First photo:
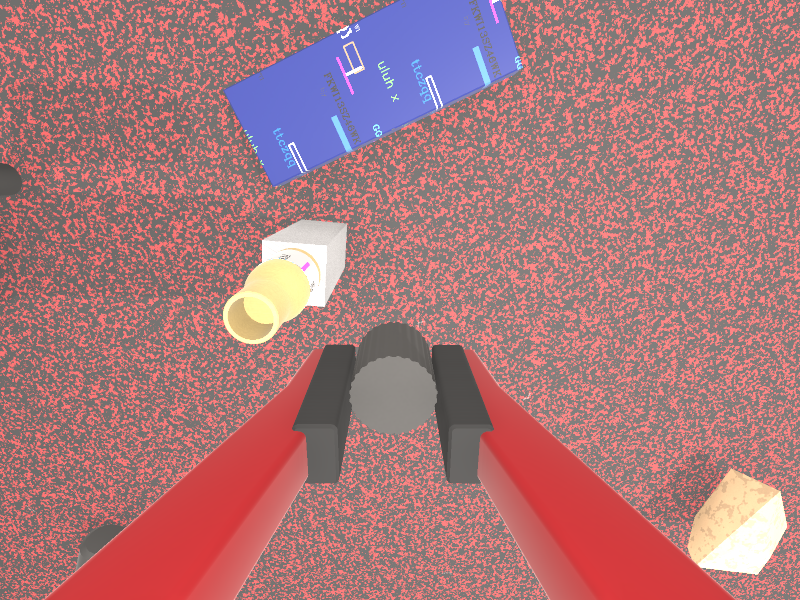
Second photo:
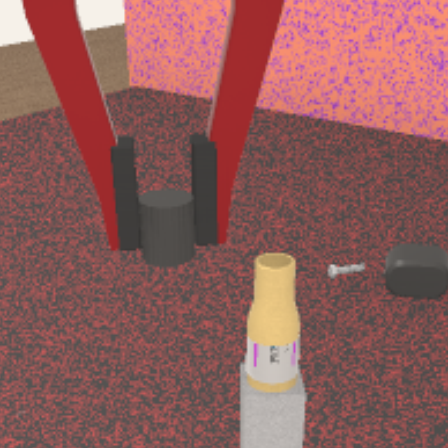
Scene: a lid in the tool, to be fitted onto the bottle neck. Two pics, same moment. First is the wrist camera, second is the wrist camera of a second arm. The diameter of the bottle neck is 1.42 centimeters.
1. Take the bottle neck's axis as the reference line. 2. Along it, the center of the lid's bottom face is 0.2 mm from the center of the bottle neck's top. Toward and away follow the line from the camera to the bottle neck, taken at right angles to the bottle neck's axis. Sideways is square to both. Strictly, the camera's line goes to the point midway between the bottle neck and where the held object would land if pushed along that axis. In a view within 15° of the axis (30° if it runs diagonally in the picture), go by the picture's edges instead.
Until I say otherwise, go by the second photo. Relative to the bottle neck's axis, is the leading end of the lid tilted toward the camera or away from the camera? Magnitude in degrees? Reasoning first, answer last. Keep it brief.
If it were straight, the lid would be seen about 66° from end-on
It's seen about 66° from end-on
Its back end leans 66 - 66 = 0°
Answer: 0°

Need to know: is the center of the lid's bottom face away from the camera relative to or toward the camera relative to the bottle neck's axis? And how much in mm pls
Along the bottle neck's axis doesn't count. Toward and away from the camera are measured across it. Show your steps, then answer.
The second photo: leading end at (168, 255), bottle neck at (275, 260)
The first photo: leading end at (393, 355), bottle neck at (250, 318)
Let g be the gap along the axis, d the offset away from the second photo's camera, and s the offset to the right in the second photo
s ≈ -37.4 mm
In the second photo it looks 1.3 mm out along the axis: 0.91 g + 0.41 d + 0.03 s = 1.3
In the first photo it looks 32.9 mm across the axis (right is positive): 0.62 d - 0.79 s = 32.9
Solving: g = 0.2 mm, d = 5.4 mm
Answer: Away, 5.4 mm

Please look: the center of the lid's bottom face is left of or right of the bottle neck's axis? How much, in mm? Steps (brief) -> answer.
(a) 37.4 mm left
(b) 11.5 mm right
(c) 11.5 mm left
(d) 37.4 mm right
Leading end at (168, 255), bottle neck at (275, 260)
Gap along the axis ≈ 0.2 mm
Pushed straight on, it lands at (168, 255)
Its miss has a component of 106.3 px left
Scale that way ≈ 2.84 px/mm
Offset = 106.3 / 2.84 = 37.4 mm
Answer: a

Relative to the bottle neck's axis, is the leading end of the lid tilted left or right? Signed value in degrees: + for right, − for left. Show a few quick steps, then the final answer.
Leading end at (168, 255)
20 mm back along its center line: (165, 200)
If it were straight, that would be at (165, 200)
The difference has a component of 0.1 px right
At about 2.93 px/mm, that's 0.1 / 2.93 = 0.0 mm
Its back end leans asin(0.0 / 20) = 0° that way
Answer: 0
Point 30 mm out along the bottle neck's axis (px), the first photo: (198, 372)
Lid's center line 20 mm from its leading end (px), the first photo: (393, 394)
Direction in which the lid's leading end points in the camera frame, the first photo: [-0.01, -0.29, 0.96]
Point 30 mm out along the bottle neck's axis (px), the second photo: (277, 175)
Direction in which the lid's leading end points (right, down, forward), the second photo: [0.02, 0.84, 0.55]
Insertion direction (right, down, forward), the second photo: [0.02, 0.84, 0.55]
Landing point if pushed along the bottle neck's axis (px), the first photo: (393, 355)
